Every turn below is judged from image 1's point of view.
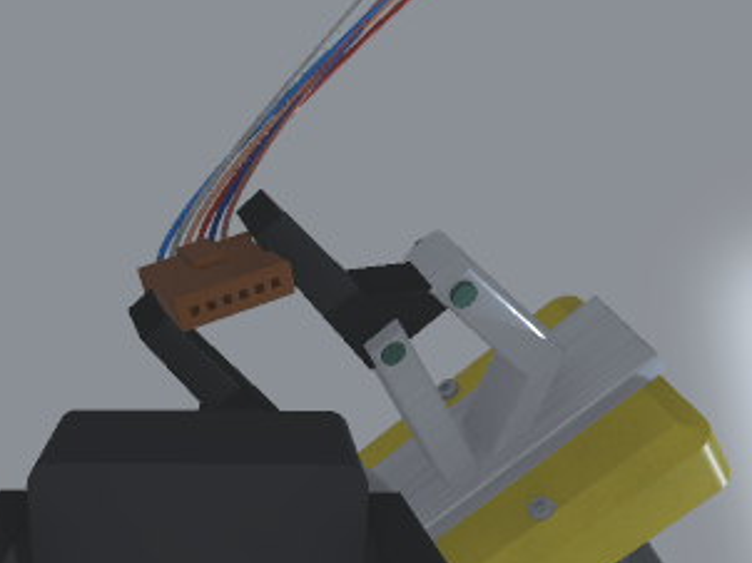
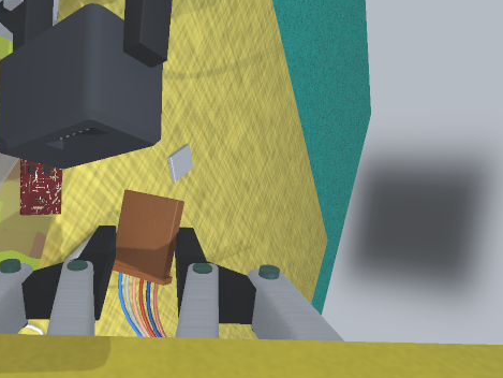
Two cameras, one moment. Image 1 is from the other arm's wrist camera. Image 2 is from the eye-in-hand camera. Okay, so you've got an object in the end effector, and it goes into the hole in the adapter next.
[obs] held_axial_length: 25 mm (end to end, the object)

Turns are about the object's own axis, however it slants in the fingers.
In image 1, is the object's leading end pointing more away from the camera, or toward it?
toward
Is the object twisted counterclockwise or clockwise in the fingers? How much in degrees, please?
26° clockwise
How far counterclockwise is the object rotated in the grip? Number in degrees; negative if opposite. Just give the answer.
-26
